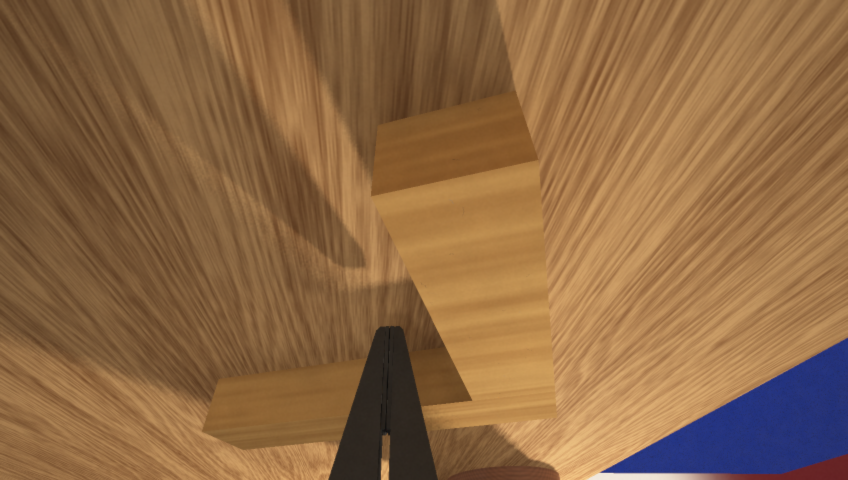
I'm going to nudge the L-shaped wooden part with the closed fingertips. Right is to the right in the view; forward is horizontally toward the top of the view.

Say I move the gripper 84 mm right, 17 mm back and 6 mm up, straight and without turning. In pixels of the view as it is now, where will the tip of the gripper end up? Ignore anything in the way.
(649, 367)

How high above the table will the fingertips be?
16 mm

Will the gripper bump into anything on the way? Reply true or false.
true
